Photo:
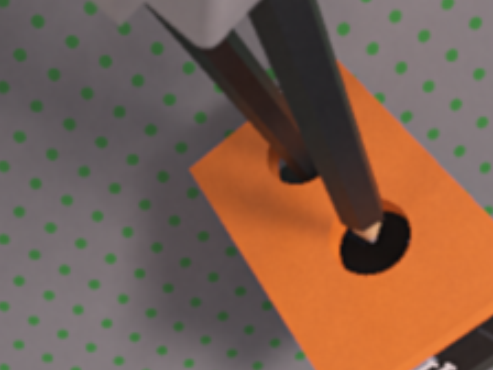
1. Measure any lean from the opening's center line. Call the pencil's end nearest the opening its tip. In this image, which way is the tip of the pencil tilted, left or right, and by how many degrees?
Left, 6 degrees

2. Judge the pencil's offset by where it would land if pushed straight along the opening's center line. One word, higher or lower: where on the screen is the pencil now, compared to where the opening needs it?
lower

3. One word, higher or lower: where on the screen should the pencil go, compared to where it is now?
higher

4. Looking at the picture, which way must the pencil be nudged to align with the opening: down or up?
Up

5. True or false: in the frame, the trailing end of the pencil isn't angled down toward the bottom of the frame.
True

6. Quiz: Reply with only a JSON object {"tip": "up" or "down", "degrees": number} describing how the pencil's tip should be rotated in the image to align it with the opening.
{"tip": "up", "degrees": 6}

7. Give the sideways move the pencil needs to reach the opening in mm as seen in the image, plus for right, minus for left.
-1.1 mm

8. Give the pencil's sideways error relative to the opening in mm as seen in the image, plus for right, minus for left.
+1.1 mm
